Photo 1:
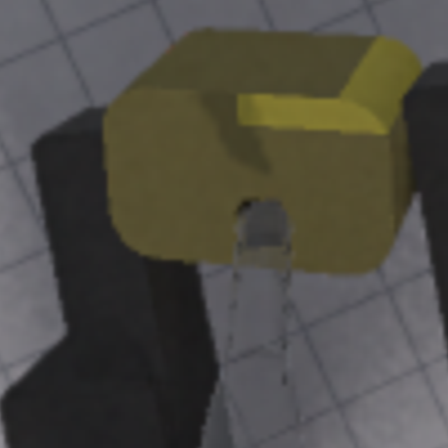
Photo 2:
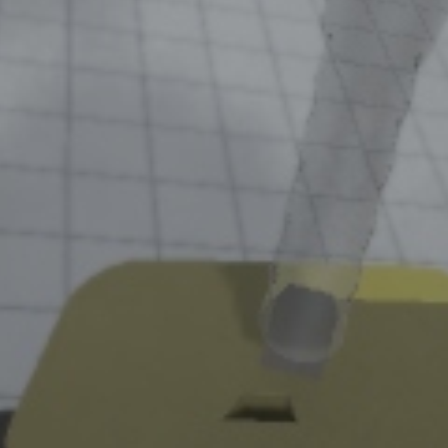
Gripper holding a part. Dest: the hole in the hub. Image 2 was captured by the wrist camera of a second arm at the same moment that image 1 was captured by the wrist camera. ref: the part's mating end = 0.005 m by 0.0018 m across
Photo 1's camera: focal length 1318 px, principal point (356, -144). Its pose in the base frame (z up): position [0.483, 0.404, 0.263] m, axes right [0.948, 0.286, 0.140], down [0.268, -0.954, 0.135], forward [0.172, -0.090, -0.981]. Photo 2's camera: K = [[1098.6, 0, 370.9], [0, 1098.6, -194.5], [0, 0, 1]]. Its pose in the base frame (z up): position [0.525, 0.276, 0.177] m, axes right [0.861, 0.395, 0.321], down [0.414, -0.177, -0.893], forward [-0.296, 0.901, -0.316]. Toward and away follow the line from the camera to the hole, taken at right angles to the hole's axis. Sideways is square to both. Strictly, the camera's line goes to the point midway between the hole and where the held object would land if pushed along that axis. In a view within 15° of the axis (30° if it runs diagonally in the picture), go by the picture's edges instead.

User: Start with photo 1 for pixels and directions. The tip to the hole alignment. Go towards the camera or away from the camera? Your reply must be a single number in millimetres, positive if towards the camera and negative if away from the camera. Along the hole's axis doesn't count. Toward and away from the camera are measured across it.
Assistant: -2.8
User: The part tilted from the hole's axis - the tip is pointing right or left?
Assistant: left
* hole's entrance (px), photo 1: (255, 208)
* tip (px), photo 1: (265, 206)
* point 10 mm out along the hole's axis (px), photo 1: (229, 247)
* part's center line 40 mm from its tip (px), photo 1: (253, 426)
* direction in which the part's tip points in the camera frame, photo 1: [-0.04, -0.26, 0.96]
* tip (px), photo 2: (291, 363)
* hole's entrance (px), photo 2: (262, 407)
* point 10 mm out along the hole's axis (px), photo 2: (248, 311)
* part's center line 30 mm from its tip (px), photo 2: (367, 74)
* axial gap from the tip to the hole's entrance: 2.7 mm
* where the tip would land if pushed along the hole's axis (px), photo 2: (294, 388)
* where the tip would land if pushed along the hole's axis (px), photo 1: (272, 196)
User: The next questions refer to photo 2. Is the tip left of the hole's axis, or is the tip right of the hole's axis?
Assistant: right
